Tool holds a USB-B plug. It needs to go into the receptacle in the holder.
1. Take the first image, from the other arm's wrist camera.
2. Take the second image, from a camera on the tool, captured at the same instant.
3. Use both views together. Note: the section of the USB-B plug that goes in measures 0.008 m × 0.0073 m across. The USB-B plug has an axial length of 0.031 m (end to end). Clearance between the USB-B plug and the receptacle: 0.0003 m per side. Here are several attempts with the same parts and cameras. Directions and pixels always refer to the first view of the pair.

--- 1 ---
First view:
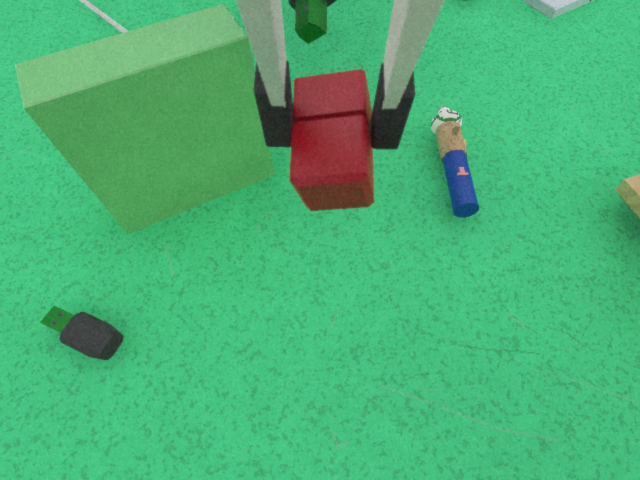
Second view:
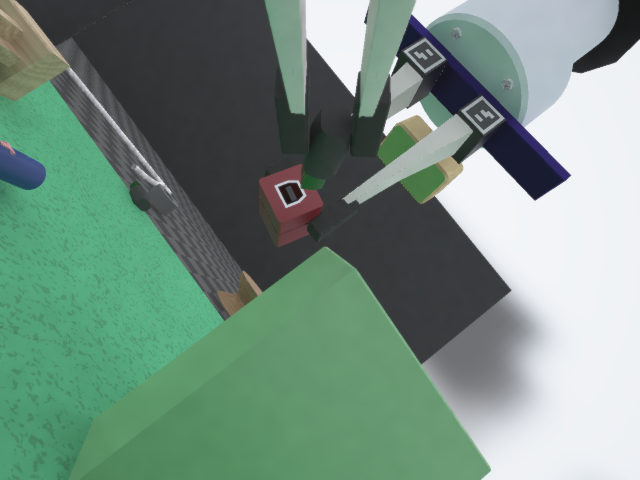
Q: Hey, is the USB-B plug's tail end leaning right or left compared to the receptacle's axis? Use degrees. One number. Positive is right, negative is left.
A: -0.6
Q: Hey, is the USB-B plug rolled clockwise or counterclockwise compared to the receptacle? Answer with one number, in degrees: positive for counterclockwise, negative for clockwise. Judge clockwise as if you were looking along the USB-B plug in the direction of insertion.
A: -28.8
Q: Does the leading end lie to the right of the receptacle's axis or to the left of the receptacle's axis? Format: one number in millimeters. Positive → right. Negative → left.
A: -8.1
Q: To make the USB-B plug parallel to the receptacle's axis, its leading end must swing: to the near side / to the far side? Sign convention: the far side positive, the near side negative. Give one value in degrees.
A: -7.0

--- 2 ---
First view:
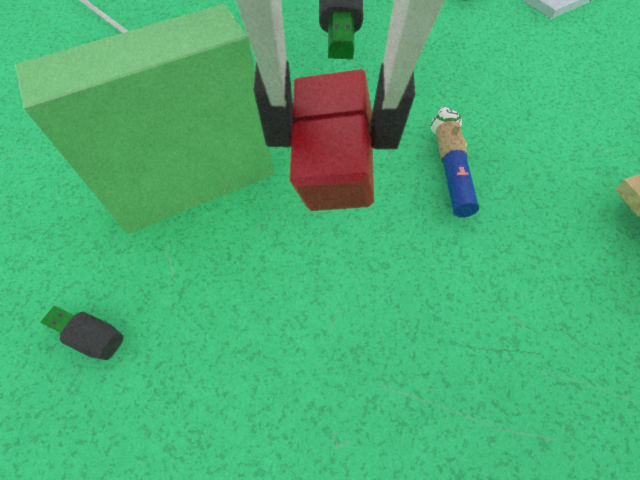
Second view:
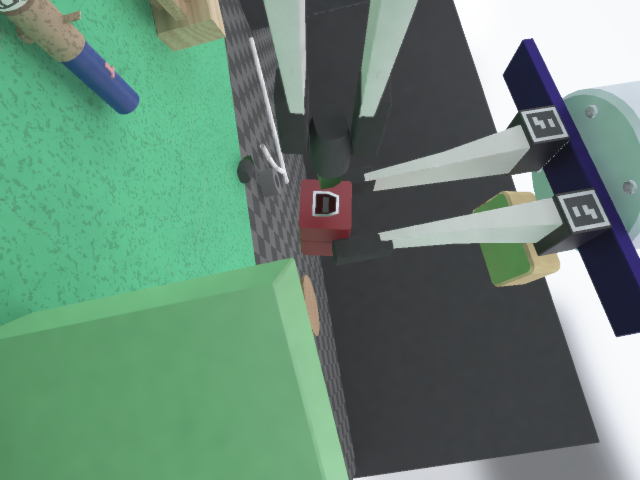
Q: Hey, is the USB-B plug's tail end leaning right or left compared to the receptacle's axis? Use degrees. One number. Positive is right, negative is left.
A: -0.6
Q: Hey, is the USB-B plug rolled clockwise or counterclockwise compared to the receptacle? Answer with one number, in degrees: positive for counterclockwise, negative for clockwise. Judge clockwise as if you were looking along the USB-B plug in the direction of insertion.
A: +14.7
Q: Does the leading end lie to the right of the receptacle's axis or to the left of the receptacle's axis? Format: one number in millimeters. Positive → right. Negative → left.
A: +1.9
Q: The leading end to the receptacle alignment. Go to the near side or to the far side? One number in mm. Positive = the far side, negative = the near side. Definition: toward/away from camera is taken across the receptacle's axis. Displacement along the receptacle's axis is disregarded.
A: +0.9
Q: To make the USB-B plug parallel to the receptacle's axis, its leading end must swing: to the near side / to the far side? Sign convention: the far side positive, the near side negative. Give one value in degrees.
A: +1.2

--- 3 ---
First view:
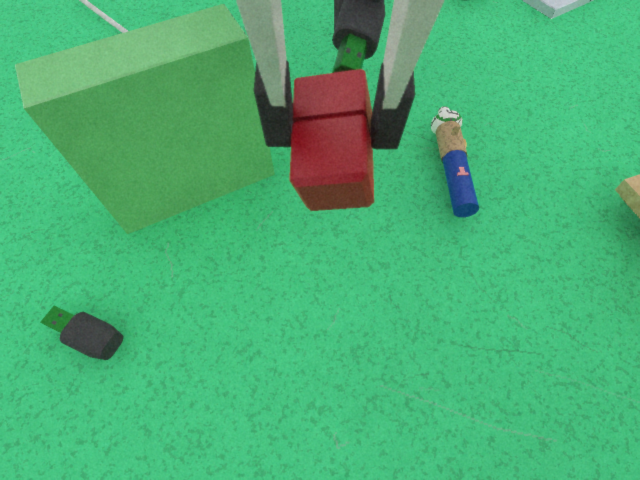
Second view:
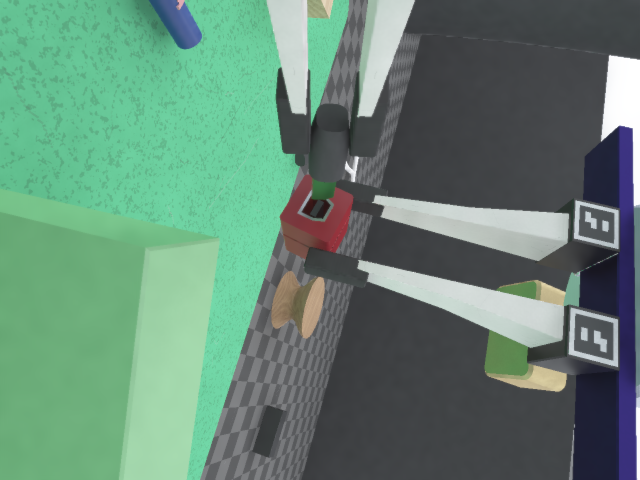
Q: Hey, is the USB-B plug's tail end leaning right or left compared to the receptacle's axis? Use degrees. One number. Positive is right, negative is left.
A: +12.4
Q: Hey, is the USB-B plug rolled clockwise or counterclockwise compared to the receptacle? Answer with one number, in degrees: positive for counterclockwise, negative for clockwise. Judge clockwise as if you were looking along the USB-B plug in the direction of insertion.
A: +27.4
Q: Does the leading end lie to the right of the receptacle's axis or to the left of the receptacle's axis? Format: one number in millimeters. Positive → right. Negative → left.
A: +3.3
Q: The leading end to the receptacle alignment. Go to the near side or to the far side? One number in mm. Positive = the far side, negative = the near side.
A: +0.8
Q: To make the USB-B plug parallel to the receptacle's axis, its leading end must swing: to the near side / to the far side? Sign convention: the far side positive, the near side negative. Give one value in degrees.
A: -0.3
